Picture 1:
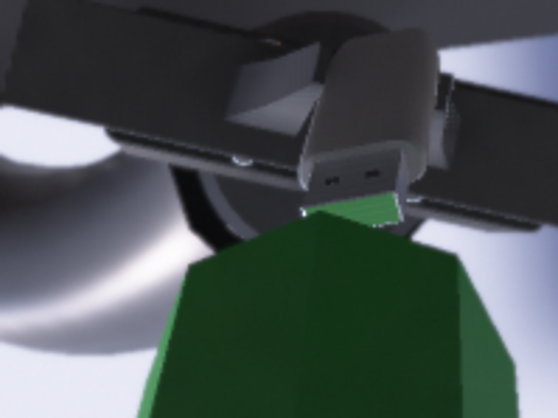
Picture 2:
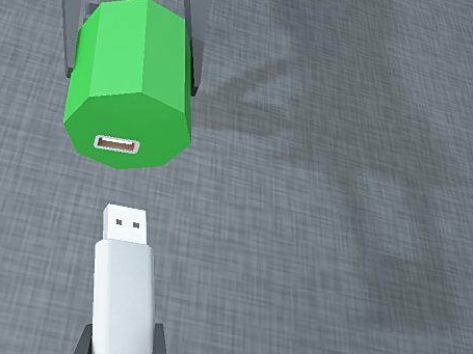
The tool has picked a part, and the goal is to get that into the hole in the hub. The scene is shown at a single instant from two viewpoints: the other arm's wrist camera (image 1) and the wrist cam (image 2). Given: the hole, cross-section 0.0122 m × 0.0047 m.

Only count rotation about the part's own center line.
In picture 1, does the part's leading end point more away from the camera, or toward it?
Toward
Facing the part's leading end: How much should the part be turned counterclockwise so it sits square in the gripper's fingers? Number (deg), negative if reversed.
-27.2
